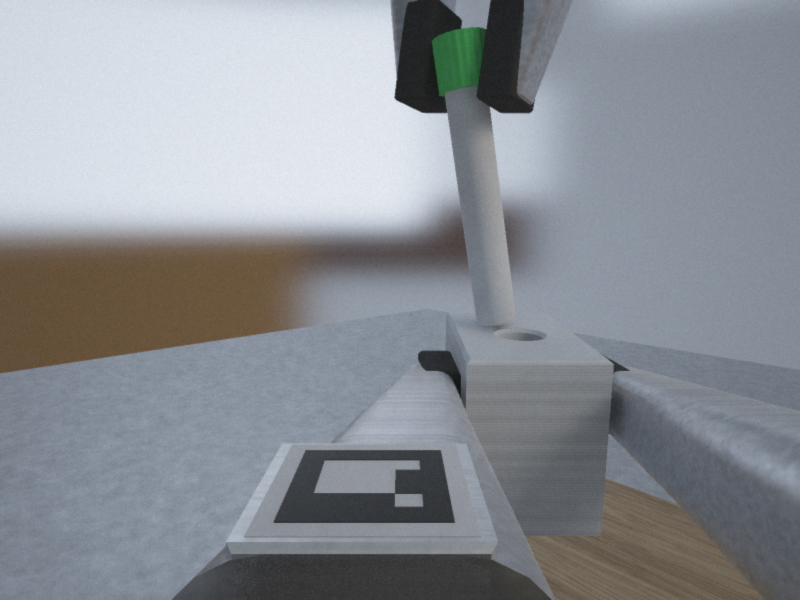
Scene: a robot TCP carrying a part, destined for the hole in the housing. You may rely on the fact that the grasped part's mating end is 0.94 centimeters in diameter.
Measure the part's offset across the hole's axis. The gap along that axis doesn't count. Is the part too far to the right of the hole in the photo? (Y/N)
N

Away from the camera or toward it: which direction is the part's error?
Away from the camera.

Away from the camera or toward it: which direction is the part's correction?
Toward the camera.

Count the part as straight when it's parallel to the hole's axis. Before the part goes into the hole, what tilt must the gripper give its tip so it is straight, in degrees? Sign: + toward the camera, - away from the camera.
+4.2°

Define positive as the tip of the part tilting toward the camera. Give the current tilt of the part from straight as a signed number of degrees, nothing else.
-4.2

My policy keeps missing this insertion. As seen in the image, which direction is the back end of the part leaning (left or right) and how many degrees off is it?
Left, 8.8 degrees
